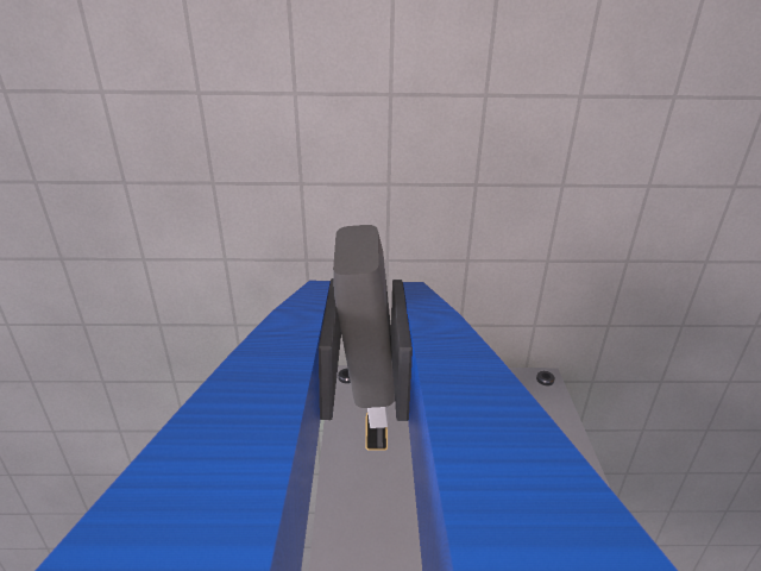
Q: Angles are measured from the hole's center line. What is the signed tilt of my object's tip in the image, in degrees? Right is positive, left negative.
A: 6°
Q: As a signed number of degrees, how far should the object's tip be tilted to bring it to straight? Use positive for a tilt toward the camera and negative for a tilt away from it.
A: +8°
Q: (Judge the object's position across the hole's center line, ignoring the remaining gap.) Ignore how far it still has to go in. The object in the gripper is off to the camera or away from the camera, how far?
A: To the camera, 0.9 mm.
